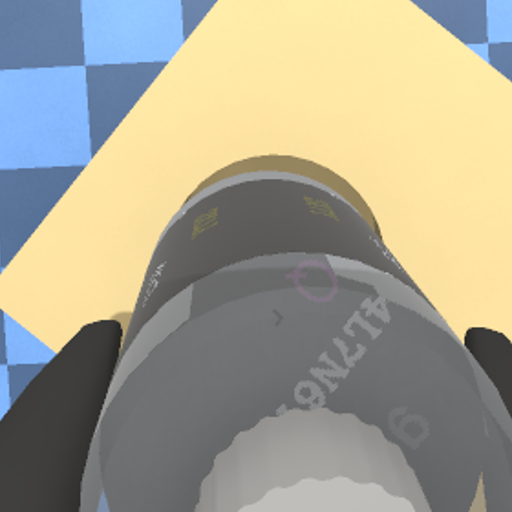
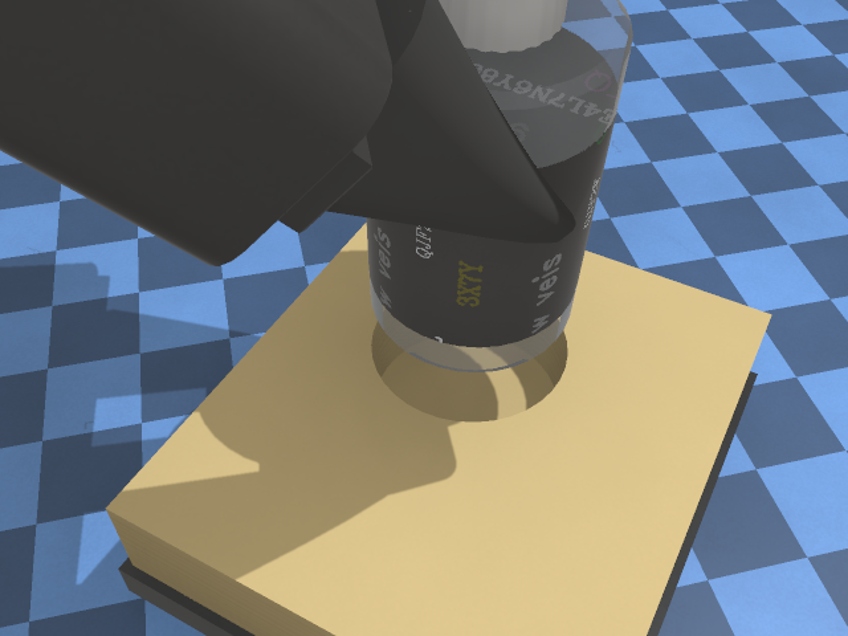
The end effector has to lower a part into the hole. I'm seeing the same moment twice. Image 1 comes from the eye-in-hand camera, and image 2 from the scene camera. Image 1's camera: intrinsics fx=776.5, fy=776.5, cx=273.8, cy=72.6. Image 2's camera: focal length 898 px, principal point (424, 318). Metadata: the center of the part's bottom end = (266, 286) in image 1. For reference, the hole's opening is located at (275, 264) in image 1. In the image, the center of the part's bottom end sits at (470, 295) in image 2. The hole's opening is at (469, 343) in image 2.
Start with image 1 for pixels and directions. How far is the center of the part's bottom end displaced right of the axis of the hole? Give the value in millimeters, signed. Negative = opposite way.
-1.3
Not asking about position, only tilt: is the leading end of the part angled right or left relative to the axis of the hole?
left
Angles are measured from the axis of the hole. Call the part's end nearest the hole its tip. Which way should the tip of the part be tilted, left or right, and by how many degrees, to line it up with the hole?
Right, 5.5 degrees
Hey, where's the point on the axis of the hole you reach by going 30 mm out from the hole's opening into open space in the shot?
(270, 314)
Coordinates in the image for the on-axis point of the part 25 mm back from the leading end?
(275, 336)
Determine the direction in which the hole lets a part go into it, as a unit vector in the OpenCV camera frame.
[0.03, -0.04, 1.00]
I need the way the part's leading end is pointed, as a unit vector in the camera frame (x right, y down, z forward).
[-0.07, -0.04, 1.00]
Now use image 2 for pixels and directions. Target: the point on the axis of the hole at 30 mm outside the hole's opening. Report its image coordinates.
(474, 248)
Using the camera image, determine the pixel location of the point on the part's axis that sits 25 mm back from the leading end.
(477, 216)
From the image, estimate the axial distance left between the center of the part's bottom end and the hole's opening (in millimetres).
14.9
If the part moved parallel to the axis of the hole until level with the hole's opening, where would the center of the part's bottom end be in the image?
(468, 339)
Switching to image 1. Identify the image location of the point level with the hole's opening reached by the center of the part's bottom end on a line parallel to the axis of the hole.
(269, 264)
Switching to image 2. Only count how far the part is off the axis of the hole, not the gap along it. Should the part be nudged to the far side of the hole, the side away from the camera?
No
